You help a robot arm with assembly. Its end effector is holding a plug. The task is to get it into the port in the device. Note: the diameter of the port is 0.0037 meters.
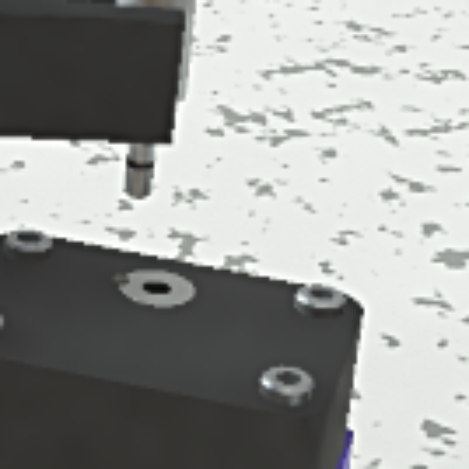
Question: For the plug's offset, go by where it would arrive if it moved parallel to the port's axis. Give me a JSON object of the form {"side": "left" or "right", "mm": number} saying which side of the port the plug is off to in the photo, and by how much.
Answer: {"side": "left", "mm": 3.7}
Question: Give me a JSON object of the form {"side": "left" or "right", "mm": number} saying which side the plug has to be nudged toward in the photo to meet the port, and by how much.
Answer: {"side": "right", "mm": 3.7}
